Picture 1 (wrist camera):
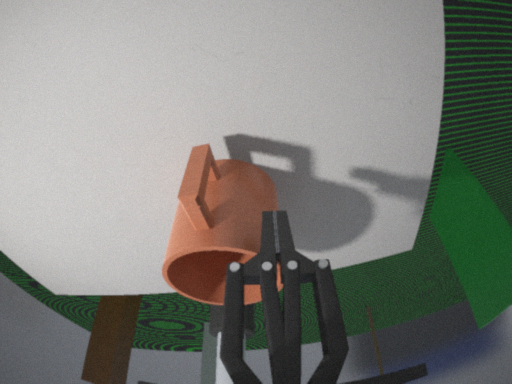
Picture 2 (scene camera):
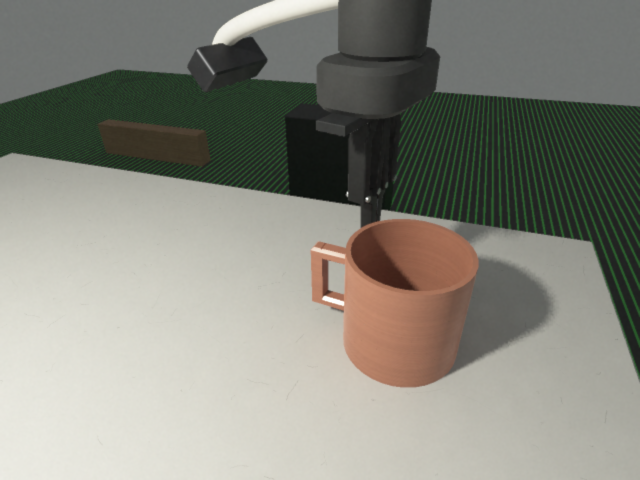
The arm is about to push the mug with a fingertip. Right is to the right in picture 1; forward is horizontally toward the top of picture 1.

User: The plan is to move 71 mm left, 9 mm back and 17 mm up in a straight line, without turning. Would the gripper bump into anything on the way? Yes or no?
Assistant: Yes
